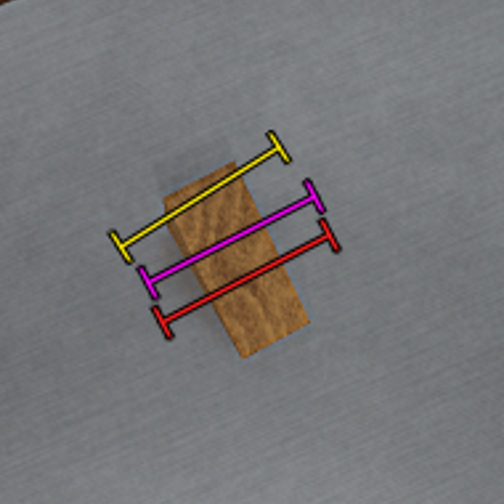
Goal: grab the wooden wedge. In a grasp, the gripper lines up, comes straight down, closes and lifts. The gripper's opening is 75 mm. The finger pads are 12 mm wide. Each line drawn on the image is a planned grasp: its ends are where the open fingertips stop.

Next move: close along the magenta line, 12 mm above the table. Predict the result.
It's held firmly, and lifts cleanly.
